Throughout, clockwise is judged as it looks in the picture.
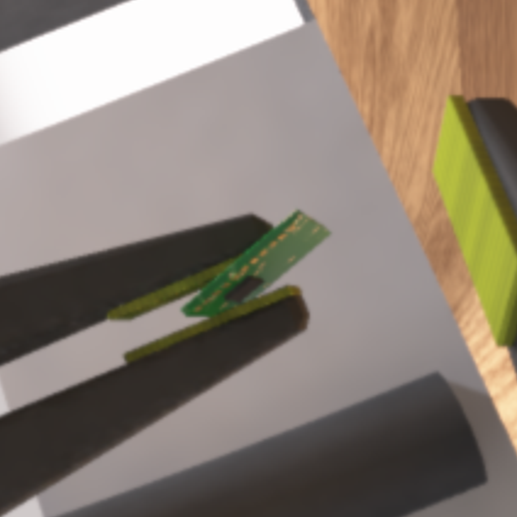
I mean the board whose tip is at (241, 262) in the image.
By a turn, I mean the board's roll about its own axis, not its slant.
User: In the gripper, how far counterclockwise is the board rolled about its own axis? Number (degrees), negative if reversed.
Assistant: 17
